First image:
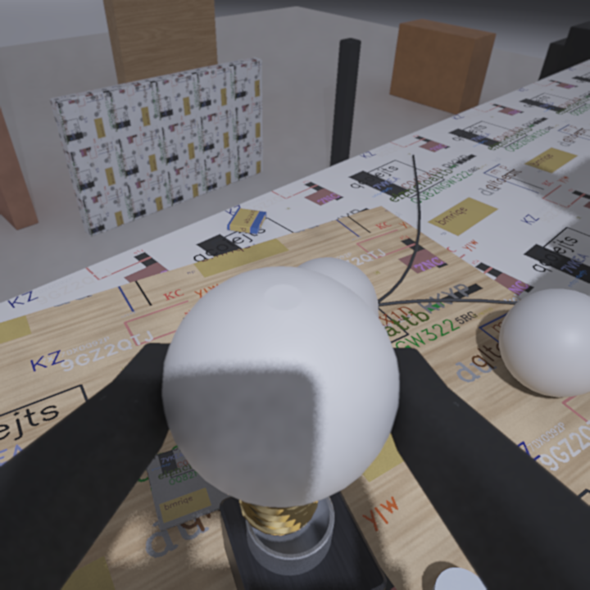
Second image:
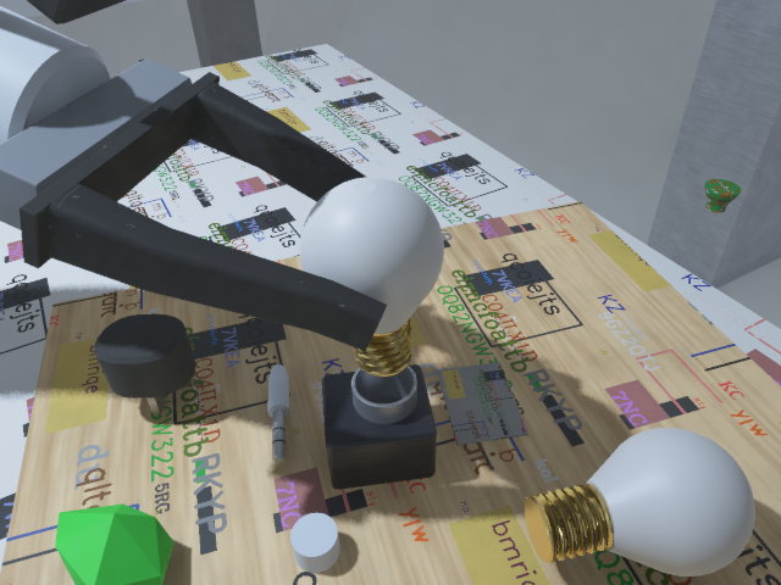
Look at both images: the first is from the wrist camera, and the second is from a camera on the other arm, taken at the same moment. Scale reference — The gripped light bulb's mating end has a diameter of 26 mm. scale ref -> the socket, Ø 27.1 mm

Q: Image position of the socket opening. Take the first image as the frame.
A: (290,513)
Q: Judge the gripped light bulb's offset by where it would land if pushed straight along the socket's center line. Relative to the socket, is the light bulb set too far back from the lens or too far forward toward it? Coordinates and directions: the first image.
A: Too far forward toward the lens, 0.7 mm.
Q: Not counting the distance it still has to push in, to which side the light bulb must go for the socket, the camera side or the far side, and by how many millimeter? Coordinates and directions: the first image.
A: To the far side, 0.7 mm.
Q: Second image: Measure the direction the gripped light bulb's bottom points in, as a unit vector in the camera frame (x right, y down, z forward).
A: [0.07, 0.79, 0.61]
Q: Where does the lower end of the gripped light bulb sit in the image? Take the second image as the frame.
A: (384,357)
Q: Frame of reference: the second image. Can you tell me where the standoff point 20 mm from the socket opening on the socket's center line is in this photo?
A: (382,349)
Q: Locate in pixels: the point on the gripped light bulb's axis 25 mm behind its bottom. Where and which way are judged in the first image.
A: (279,455)
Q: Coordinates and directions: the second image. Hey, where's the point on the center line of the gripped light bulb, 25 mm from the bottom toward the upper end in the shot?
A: (379,315)
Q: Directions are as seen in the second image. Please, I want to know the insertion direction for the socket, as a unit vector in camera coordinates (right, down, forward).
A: [0.02, 0.78, 0.62]
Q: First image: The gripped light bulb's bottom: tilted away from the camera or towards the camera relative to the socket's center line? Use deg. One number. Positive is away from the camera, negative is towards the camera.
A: 3
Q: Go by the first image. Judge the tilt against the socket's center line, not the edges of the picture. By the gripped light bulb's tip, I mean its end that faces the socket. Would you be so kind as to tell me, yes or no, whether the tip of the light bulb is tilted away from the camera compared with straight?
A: Yes
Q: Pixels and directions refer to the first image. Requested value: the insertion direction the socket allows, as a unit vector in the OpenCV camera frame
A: [-0.03, 0.78, 0.62]
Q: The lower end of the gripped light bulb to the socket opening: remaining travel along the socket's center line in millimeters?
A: 11.4 mm
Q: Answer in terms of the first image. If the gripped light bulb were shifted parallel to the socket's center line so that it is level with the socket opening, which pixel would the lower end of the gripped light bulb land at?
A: (278,514)
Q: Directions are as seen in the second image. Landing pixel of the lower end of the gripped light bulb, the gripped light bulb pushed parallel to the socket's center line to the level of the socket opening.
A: (385,374)
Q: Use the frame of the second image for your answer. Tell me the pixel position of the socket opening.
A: (384,381)
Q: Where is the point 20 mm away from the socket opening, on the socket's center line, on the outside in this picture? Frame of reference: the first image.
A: (291,480)
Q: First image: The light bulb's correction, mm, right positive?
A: 3.9 mm
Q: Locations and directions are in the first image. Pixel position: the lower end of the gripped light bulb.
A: (279,497)
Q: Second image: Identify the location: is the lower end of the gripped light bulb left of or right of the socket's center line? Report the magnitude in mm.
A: 0.6 mm right
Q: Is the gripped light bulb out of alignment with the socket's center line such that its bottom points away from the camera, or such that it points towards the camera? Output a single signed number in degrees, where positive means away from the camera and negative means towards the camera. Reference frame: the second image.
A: -1
